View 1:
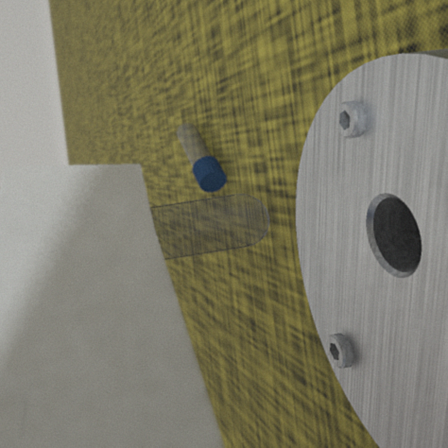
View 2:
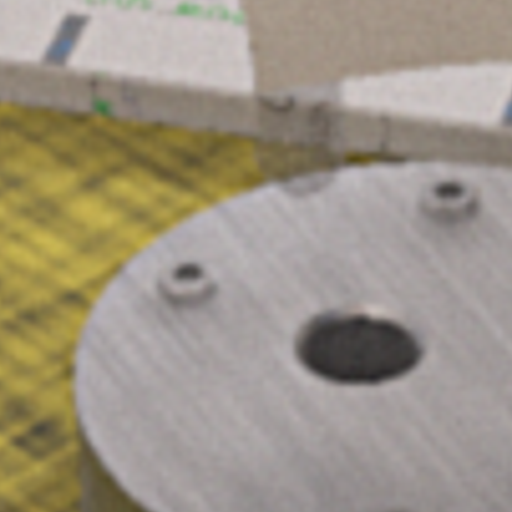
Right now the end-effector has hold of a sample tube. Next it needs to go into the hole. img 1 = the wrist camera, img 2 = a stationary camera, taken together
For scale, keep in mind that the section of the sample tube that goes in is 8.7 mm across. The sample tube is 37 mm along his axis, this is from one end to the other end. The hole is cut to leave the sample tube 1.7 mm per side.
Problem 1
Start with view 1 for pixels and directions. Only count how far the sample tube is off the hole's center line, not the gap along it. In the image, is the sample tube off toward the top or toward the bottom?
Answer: Top
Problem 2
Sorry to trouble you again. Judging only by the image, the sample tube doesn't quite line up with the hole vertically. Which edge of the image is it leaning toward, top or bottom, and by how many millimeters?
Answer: Top, 6 mm
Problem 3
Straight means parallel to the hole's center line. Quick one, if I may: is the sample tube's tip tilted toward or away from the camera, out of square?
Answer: Toward
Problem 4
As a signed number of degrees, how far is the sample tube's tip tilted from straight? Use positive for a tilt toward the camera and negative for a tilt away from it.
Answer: +2°
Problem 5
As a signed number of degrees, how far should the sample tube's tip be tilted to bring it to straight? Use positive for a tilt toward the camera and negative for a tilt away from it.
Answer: -2°
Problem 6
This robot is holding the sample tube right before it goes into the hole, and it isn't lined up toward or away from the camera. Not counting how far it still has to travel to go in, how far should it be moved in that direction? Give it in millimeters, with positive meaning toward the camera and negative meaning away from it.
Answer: +2 mm
